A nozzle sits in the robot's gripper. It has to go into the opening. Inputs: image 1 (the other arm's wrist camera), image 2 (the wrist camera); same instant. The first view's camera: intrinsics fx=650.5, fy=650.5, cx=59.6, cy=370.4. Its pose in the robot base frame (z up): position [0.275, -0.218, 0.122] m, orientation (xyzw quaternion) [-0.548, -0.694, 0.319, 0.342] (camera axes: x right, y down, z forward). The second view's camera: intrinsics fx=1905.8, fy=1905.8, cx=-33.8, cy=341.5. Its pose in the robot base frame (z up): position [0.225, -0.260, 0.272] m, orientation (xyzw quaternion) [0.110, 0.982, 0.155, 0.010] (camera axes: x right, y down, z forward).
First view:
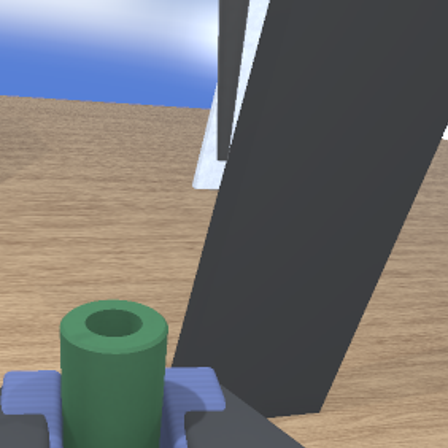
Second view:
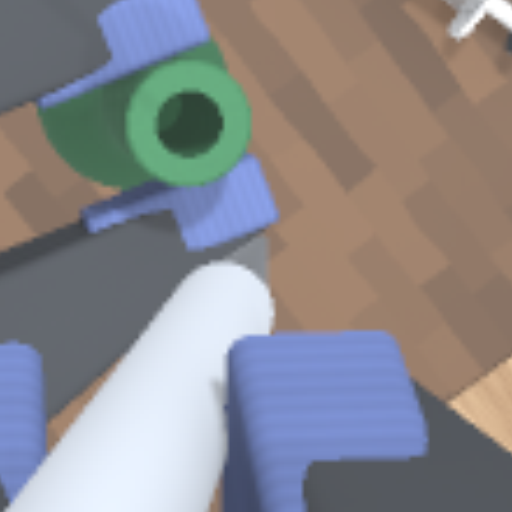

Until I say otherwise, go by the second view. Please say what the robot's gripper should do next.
Swing the nozzle's rear end 10.8° right, pivoting on its tip. Shift the nozzle 5.0 mm left and 9.6 mm up in the image. Then push it straight in.
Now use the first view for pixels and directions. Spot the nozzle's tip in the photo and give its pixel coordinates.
[222, 159]
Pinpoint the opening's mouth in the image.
[113, 322]
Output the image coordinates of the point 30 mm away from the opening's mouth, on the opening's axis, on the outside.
[120, 35]
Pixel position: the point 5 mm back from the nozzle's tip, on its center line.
[226, 110]
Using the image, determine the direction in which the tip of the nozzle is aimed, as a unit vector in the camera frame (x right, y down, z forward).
[0.10, 0.73, 0.68]
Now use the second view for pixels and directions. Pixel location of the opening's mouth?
[189, 124]
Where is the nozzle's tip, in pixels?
[261, 240]
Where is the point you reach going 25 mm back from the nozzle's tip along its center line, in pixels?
[243, 274]
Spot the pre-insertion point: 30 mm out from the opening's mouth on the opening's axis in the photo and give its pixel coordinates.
[223, 142]
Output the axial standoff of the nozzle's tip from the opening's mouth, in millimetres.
18.3
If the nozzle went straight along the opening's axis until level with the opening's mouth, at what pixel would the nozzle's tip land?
[237, 220]
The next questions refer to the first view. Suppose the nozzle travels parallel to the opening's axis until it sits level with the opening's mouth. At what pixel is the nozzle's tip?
[204, 316]
